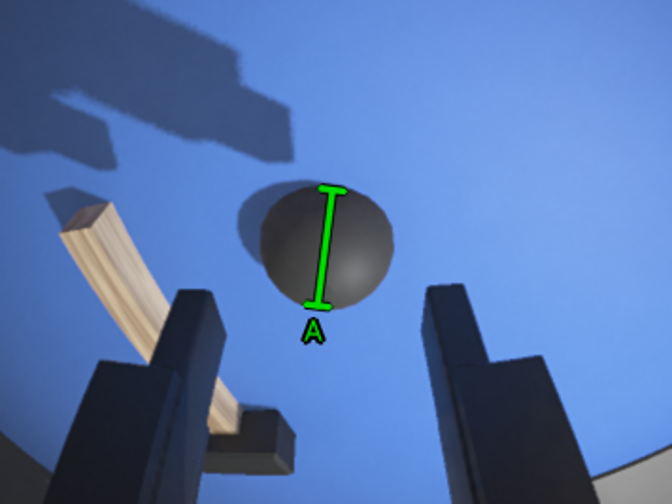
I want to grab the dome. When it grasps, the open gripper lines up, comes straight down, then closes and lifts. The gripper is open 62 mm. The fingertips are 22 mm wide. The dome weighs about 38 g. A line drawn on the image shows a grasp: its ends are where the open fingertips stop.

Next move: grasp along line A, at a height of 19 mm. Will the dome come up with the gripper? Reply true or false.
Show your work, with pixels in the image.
Open fingertips: (317, 305) and (332, 189)
Way in: a finger hits the dome at (326, 310).
Answer: false
